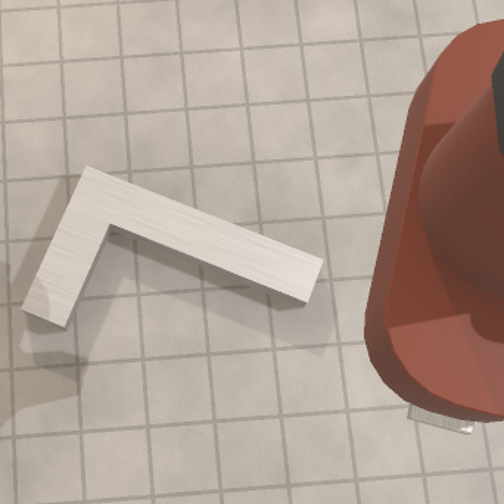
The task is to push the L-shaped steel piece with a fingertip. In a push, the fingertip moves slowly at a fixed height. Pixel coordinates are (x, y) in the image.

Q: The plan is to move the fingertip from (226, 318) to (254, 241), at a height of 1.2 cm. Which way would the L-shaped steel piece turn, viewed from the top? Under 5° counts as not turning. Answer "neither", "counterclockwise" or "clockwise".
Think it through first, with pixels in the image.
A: In the image, it goes mostly up.
The center of mass is at (155, 246).
The push's line passes right of the center of mass.
Pushing up, right of the center of mass, turns it counterclockwise.
Answer: counterclockwise
